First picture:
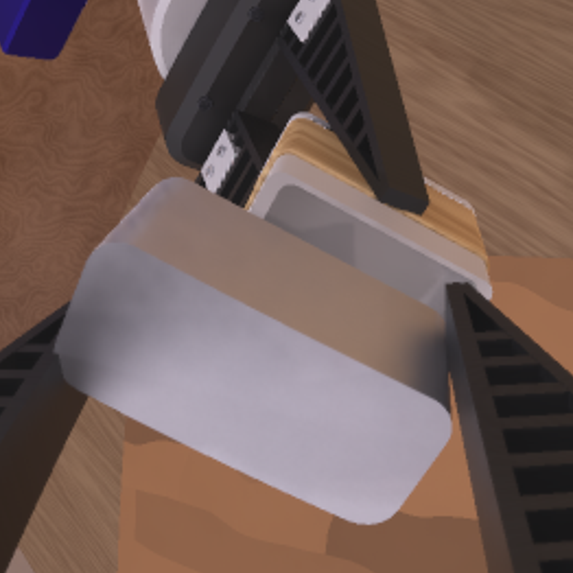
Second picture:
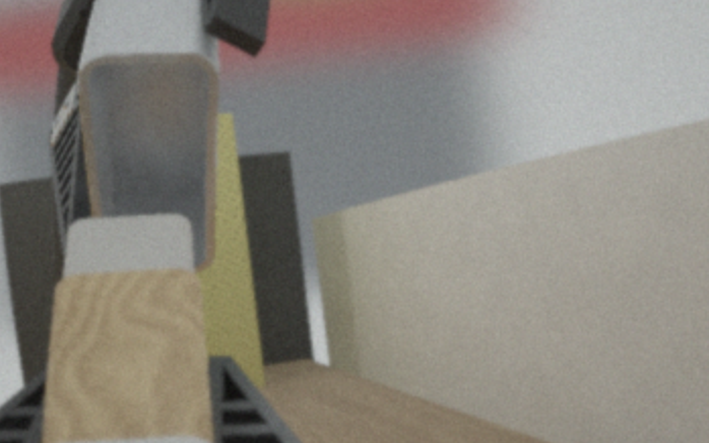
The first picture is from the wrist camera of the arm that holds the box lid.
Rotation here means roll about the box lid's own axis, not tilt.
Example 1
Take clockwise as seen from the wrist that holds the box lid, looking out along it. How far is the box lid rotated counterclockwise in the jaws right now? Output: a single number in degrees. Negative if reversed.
-30
